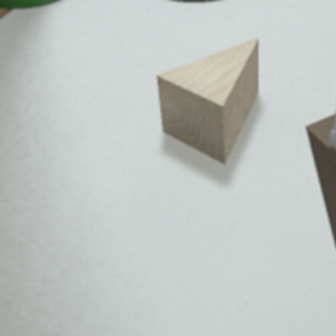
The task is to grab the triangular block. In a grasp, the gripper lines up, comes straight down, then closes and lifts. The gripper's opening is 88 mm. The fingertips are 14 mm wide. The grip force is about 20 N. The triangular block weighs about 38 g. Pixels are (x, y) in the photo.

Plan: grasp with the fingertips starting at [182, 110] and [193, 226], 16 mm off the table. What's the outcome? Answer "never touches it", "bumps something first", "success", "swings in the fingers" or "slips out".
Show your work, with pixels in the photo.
Way in: a finger hits the triangular block at [191, 71].
Answer: bumps something first
